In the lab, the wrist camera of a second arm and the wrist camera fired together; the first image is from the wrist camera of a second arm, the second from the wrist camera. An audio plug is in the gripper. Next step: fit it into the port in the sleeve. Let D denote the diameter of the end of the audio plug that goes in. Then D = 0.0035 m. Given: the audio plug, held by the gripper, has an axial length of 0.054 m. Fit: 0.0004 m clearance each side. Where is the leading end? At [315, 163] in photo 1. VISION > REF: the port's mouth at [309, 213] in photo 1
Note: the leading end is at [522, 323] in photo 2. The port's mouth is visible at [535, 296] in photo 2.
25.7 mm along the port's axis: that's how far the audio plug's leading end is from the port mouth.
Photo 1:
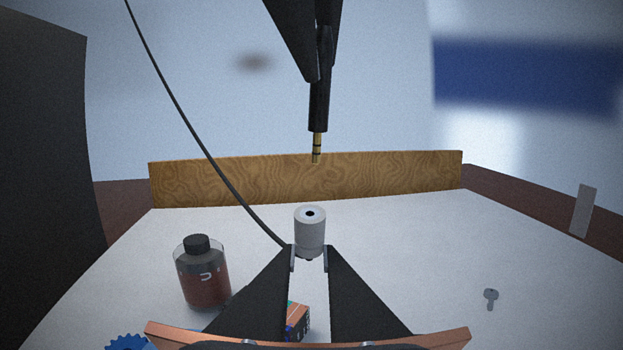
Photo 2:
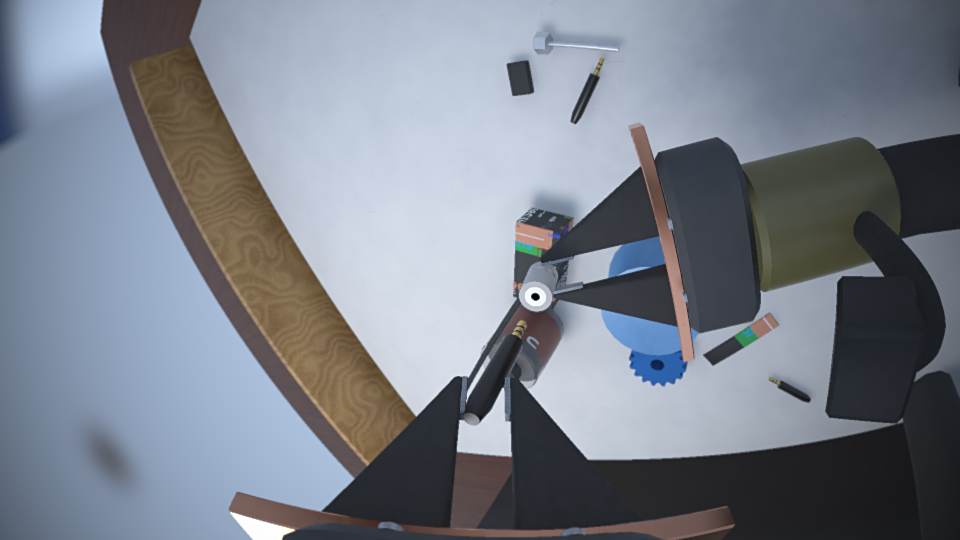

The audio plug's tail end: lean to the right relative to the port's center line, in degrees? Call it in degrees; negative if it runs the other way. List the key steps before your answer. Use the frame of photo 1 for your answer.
Leading end at [315, 163]
50 mm back along its center line: [323, 37]
If it were straight, that would be at [319, 36]
The difference has a component of 4.4 px to the right
At about 2.81 px/mm, that's 4.4 / 2.81 = 1.6 mm
Its tail end leans asin(1.6 / 50) = 2° that way, so its leading end points to the left
So: 2
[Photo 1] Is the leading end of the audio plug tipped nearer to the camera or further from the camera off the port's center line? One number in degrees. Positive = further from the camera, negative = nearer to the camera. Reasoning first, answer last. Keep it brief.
If it were straight, the audio plug would be seen about 64° from end-on
It's seen about 68° from end-on
Its tail end leans 68 - 64 = 4° further from the camera, so its leading end points nearer to the camera
So: -4
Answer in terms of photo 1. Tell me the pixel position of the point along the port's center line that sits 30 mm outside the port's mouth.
[311, 153]
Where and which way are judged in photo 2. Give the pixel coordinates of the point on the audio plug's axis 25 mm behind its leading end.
[503, 360]
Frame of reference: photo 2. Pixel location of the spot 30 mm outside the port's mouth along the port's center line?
[522, 333]
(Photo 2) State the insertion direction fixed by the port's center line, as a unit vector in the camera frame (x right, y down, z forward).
[0.28, -0.41, 0.87]
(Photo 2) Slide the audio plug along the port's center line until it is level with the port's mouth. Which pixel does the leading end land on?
[534, 293]
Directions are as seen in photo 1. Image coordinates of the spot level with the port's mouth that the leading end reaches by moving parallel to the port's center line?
[314, 213]
